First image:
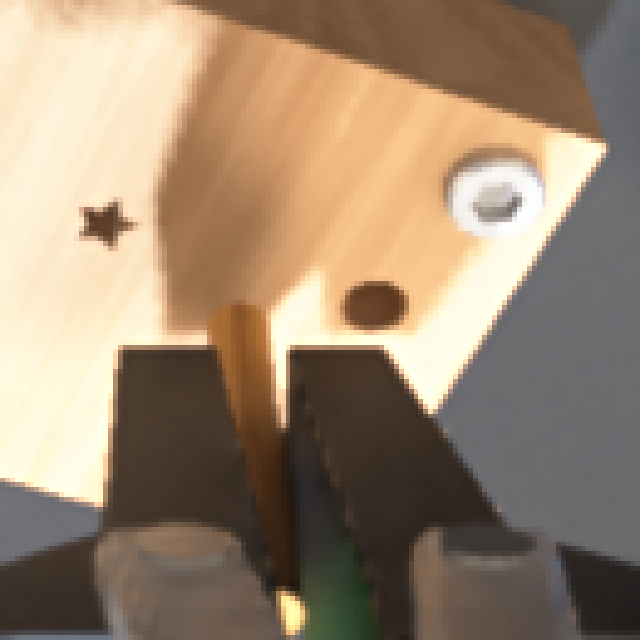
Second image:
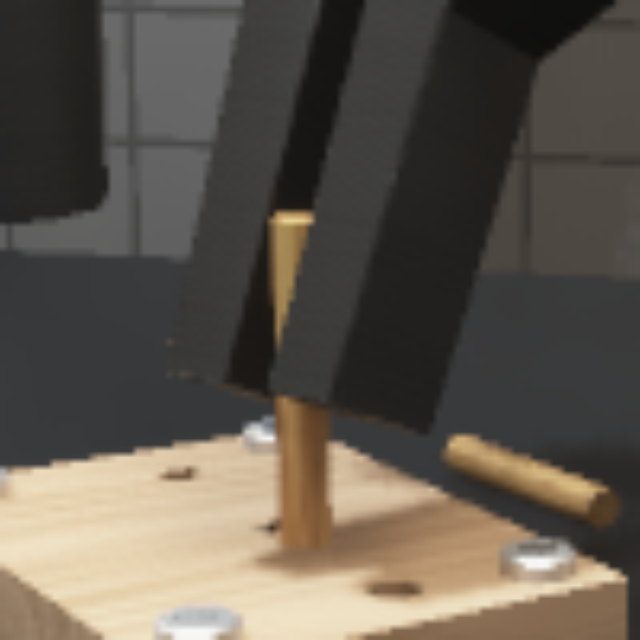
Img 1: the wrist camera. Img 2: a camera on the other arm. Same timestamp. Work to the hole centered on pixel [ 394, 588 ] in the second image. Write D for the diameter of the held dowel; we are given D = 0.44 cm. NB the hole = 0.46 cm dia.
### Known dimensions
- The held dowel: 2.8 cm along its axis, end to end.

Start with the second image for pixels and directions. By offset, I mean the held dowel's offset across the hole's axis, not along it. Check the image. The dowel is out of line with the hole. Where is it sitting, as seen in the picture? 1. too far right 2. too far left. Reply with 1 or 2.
2
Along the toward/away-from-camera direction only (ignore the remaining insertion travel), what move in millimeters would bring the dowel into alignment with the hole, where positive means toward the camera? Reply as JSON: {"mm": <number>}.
{"mm": 6.2}
